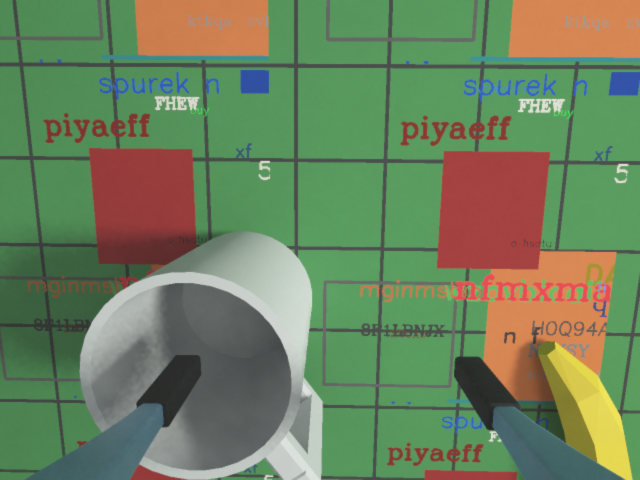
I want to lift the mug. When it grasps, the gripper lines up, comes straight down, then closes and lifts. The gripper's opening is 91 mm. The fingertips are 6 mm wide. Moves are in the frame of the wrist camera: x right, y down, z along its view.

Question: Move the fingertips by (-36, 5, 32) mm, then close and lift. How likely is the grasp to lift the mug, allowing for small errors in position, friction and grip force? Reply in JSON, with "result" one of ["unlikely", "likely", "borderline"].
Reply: {"result": "likely"}

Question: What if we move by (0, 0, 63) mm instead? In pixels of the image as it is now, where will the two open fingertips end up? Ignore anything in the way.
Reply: (237, 327) and (412, 328)

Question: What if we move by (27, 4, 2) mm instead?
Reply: (277, 374) and (527, 376)

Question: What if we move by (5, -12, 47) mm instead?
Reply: (240, 310) and (430, 311)

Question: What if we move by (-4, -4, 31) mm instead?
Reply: (214, 334) and (421, 335)

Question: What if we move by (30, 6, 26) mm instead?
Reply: (288, 360) and (503, 361)

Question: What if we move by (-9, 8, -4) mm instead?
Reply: (174, 391) and (432, 393)

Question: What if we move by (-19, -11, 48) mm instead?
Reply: (192, 312) and (381, 313)
